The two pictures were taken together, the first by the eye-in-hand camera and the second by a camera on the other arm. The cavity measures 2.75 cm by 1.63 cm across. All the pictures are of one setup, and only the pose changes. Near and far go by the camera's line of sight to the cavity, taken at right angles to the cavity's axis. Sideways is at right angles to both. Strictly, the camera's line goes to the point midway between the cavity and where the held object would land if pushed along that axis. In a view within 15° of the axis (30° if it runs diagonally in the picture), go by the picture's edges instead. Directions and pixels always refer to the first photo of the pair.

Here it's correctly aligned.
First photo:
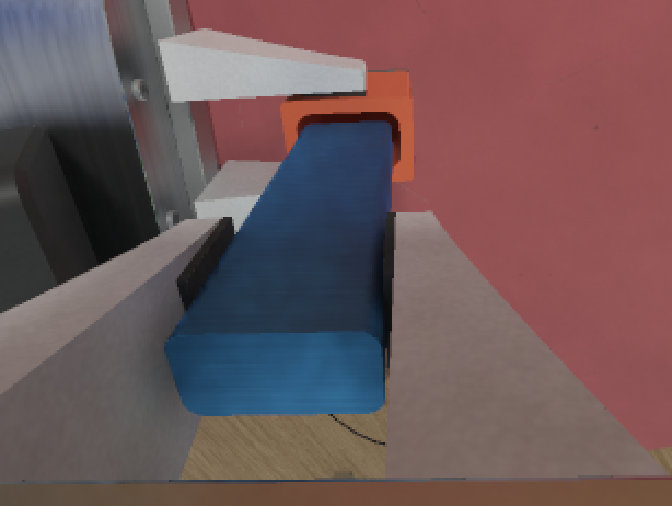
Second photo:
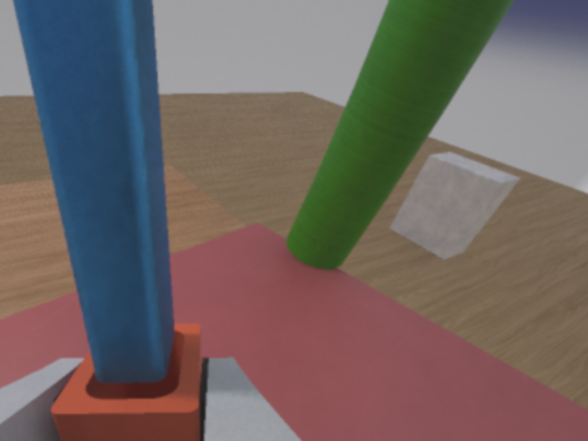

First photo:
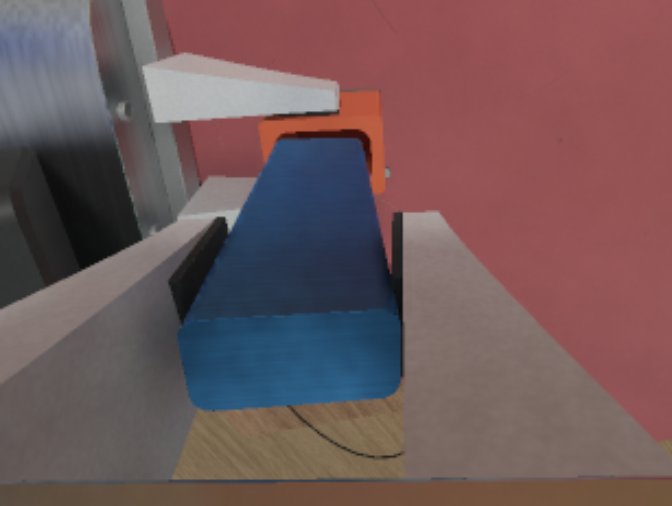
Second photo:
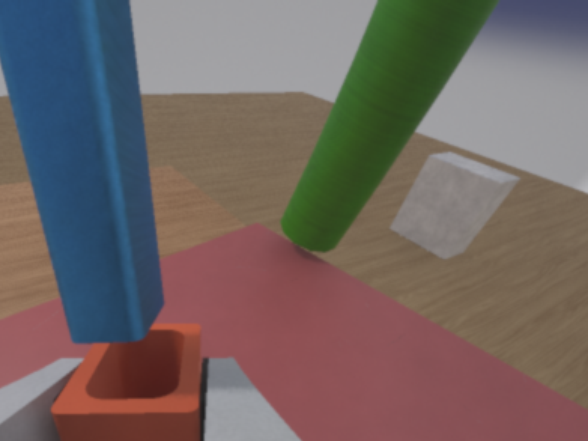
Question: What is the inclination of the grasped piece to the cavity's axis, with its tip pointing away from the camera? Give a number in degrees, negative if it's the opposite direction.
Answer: 4

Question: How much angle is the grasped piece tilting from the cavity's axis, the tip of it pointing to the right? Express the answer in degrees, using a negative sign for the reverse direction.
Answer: -3

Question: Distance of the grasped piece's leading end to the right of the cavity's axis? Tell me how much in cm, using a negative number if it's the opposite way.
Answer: -0.1

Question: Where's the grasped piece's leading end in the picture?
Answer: x=319, y=160

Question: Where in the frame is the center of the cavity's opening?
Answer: x=324, y=158

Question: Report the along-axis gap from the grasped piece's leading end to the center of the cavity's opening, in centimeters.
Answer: 0.8 cm

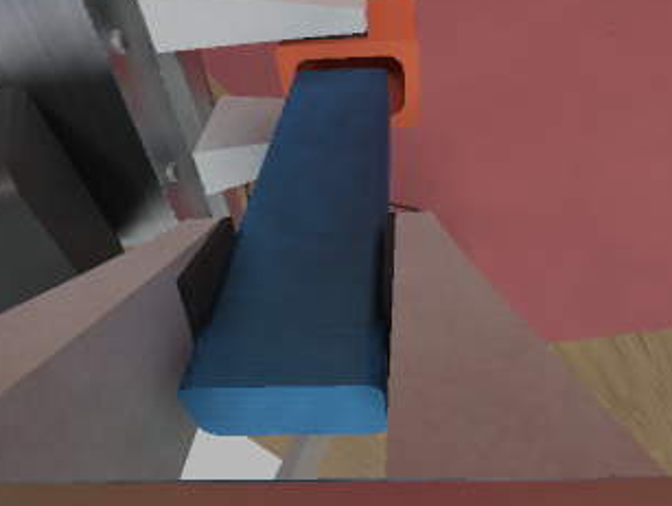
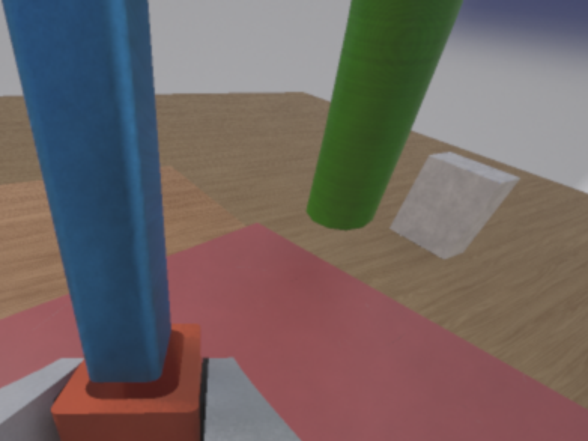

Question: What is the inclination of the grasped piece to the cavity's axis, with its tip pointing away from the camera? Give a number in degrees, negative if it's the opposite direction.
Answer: 0

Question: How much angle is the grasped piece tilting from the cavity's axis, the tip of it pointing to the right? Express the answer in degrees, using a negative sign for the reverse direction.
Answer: 0

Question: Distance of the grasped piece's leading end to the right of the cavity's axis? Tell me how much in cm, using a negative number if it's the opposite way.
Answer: -0.2

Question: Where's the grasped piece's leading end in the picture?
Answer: x=343, y=92

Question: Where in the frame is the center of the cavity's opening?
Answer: x=350, y=88

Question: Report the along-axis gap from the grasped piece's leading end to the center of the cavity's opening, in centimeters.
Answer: 0.3 cm

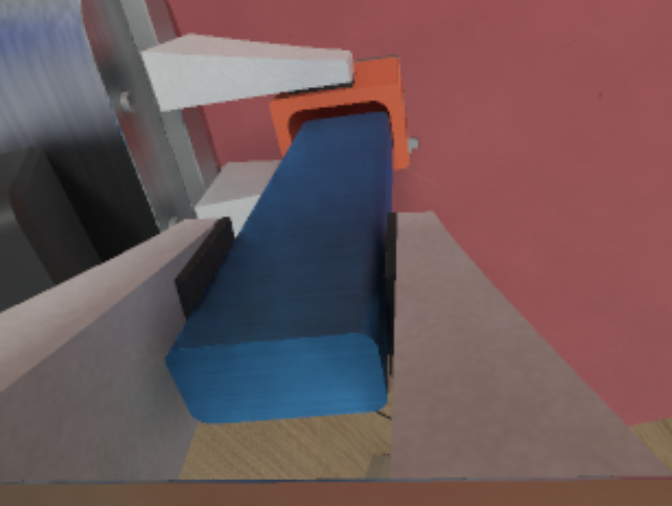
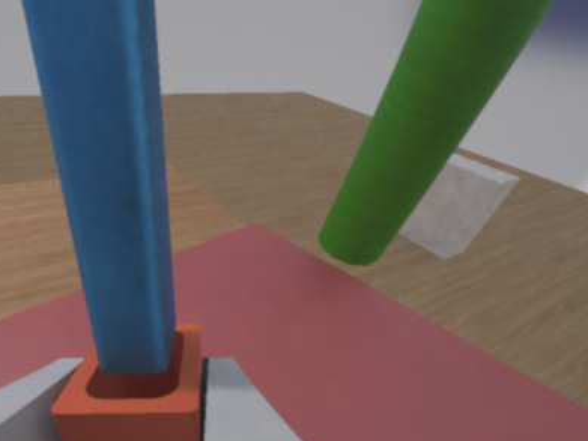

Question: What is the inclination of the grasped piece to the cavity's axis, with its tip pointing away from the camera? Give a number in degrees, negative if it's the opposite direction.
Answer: 0

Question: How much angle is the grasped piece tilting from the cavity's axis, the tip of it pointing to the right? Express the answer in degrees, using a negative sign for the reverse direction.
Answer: 0

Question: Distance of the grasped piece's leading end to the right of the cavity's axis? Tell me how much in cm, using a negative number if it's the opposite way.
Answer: 0.2

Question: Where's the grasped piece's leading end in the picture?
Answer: x=347, y=138

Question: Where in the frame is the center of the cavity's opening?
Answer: x=341, y=135

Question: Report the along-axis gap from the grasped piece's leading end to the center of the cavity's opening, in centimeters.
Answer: 0.2 cm
